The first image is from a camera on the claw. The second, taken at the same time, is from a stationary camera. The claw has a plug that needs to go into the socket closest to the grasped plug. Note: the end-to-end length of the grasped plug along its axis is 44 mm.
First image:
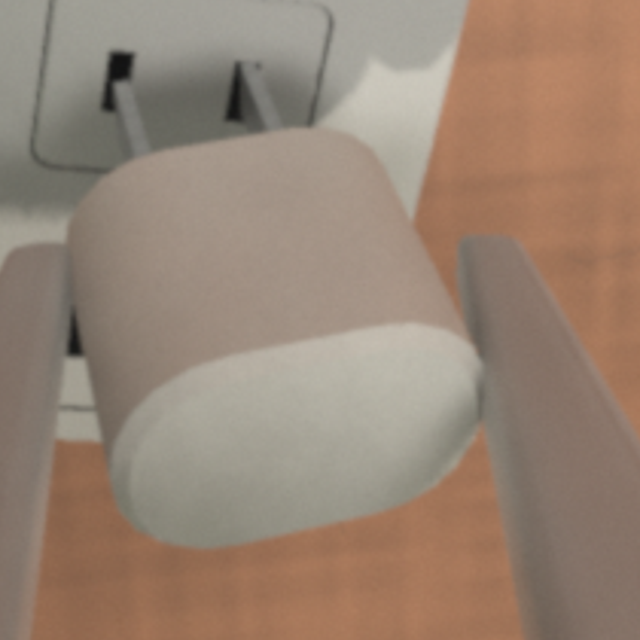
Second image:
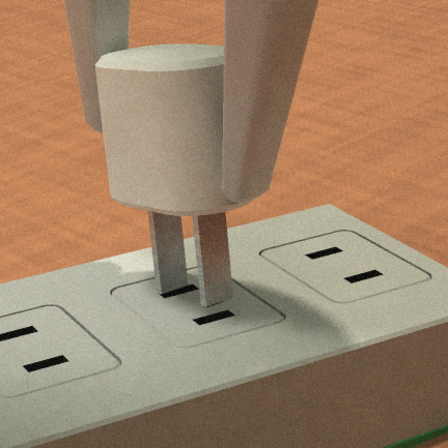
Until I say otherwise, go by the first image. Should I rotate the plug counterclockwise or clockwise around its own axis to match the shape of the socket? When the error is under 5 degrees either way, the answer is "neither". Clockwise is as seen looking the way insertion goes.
clockwise

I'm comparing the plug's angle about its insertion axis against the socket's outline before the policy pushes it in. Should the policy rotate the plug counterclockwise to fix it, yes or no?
No.
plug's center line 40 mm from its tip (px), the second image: (172, 76)
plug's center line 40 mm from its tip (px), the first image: (293, 406)

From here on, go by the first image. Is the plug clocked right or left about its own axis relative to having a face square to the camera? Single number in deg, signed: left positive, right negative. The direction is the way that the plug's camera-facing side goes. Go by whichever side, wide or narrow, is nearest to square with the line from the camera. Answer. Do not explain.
-14
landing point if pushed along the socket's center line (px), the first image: (184, 87)

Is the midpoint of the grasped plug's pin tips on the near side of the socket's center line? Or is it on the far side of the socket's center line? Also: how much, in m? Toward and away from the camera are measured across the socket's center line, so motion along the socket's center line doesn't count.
0.000 m

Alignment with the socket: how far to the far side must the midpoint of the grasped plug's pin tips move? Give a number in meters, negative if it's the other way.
0.000
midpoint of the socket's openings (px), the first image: (180, 87)
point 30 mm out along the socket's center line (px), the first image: (197, 301)

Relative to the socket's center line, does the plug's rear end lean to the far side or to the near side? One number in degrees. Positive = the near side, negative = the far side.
-2
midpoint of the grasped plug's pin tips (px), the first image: (184, 95)
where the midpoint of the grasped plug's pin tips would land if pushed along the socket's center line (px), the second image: (194, 303)
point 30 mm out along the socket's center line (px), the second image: (193, 147)
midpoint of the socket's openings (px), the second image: (195, 304)
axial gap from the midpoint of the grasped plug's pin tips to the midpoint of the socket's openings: 0.001 m
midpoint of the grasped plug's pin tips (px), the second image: (194, 296)

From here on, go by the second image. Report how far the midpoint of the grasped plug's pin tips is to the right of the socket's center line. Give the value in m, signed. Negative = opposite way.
0.000

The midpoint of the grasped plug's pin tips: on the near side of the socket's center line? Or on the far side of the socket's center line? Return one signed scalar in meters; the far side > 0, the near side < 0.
0.000

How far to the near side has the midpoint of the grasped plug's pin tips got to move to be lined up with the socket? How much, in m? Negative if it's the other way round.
0.000
